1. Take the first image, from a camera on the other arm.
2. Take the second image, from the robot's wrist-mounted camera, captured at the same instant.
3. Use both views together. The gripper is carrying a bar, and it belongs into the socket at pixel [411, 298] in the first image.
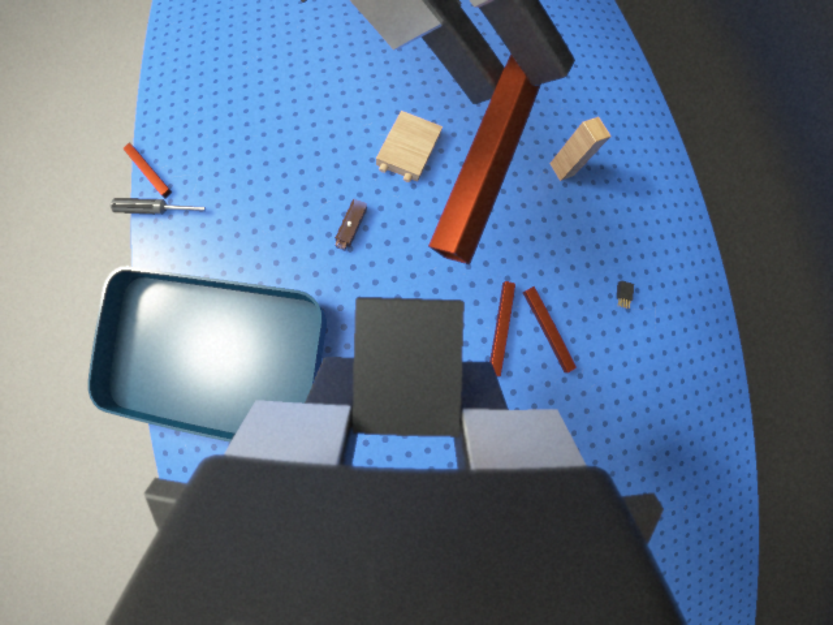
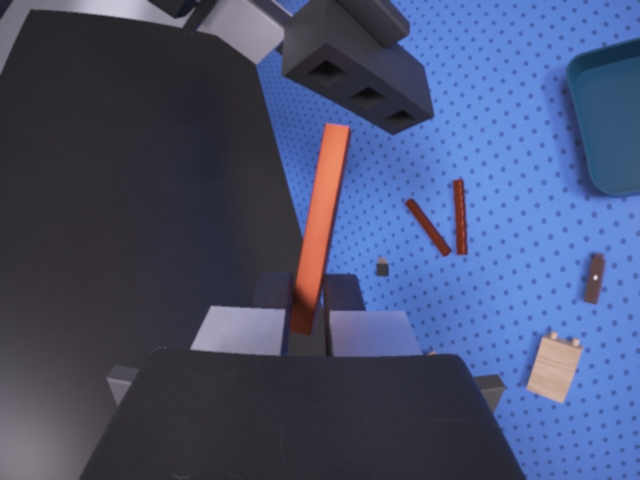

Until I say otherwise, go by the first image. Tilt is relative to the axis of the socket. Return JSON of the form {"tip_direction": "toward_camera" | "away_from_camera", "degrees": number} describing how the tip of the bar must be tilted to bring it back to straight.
{"tip_direction": "away_from_camera", "degrees": 5}
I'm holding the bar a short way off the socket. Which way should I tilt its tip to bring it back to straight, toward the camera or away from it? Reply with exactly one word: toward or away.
away
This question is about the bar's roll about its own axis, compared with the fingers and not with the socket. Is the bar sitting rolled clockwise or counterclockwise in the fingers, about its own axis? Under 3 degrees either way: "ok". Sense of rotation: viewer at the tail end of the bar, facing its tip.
Counterclockwise
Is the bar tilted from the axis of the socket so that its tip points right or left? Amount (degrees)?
Left, 21 degrees
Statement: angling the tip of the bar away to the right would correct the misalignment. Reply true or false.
true
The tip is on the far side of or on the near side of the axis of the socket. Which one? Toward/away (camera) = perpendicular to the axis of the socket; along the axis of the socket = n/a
Far side
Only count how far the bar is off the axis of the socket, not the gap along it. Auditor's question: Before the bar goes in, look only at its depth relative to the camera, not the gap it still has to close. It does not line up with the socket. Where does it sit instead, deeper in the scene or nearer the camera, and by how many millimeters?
Deeper in the scene, 16 mm
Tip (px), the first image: (449, 255)
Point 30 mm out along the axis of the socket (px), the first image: (415, 183)
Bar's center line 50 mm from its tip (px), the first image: (506, 115)
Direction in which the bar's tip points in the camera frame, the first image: [-0.38, 0.92, -0.04]
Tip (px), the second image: (338, 128)
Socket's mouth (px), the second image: (326, 74)
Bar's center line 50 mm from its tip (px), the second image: (315, 251)
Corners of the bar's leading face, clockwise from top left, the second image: (324, 123), (349, 126), (352, 133), (328, 130)
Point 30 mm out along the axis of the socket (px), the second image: (328, 141)
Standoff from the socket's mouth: 13 mm
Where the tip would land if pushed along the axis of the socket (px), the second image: (337, 102)
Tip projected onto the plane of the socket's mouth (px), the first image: (447, 300)
